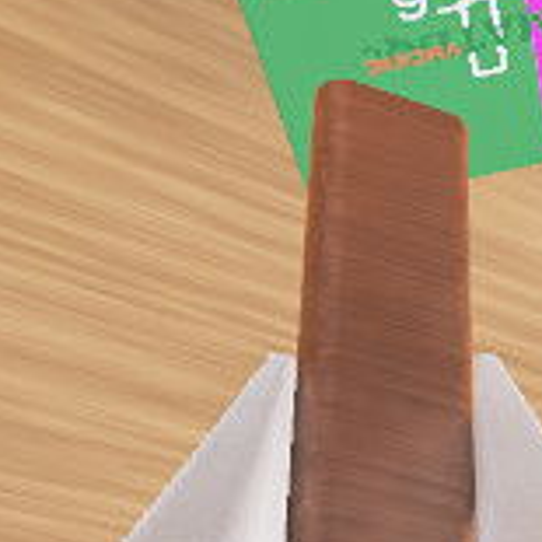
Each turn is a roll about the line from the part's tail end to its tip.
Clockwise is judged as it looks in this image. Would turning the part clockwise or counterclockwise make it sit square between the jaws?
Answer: counterclockwise
